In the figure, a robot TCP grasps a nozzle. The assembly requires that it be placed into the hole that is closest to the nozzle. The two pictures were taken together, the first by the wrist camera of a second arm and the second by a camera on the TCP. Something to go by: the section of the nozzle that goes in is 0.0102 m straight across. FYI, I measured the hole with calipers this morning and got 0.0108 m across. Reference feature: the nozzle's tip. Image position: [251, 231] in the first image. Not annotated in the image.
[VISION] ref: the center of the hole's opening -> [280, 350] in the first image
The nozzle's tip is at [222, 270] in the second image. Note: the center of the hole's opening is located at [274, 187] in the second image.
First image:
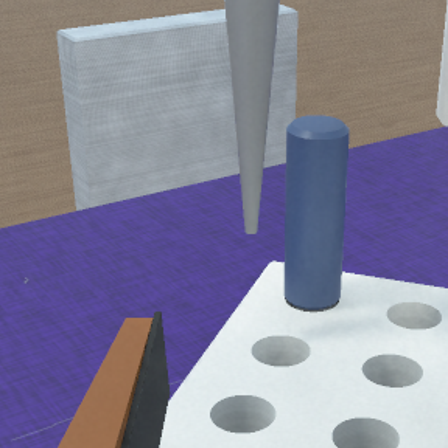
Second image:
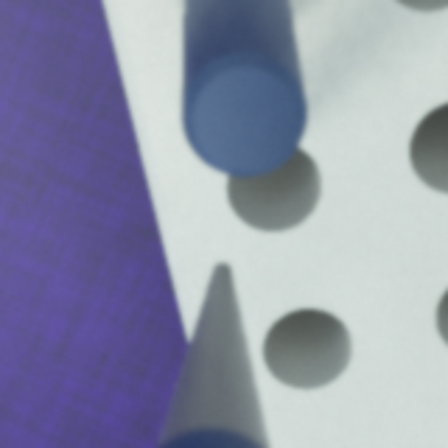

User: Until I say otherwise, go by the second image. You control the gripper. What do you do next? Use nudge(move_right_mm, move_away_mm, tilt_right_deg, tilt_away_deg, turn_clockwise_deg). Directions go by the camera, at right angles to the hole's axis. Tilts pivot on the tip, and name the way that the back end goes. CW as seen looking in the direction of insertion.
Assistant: nudge(6.1, 0.3, 1, 4, 0)
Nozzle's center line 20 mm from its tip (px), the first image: [251, 115]
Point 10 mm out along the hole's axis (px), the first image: [281, 302]
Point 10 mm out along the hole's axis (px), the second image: [277, 222]
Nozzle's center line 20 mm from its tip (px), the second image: [218, 347]
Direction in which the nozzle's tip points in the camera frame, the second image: [0.04, -0.51, 0.86]
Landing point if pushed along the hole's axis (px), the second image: [219, 189]
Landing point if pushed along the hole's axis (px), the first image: [251, 342]
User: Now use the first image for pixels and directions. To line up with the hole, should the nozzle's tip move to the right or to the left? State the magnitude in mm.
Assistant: 5.4 mm right
